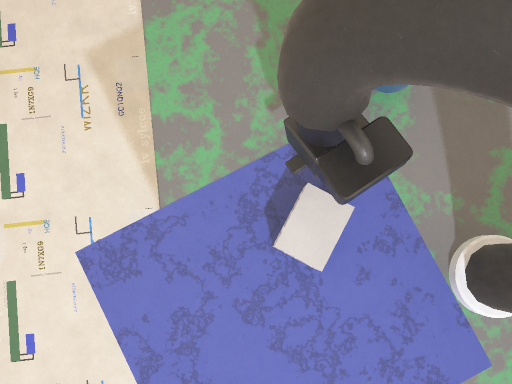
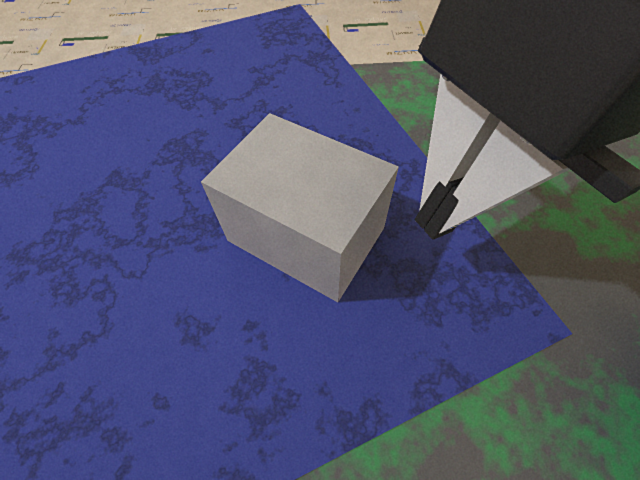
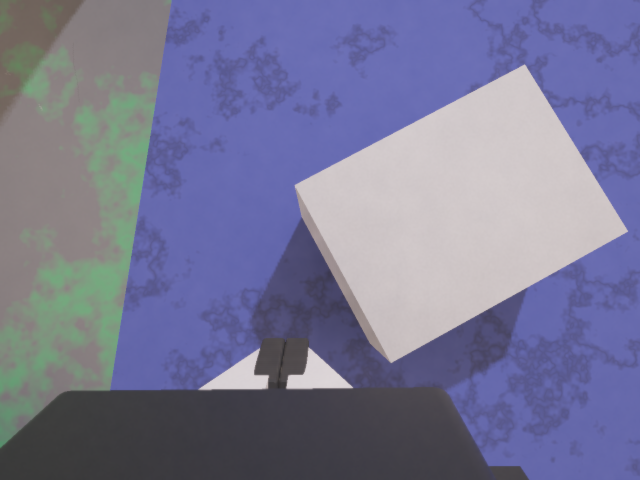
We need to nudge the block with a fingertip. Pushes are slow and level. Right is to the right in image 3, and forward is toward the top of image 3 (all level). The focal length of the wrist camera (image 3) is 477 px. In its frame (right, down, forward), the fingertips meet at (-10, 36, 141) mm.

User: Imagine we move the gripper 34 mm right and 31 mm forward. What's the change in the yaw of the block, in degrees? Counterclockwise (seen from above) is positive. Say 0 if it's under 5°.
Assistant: 0

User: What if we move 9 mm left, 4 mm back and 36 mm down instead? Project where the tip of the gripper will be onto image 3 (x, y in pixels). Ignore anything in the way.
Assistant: (269, 358)

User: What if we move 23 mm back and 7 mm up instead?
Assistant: (283, 448)
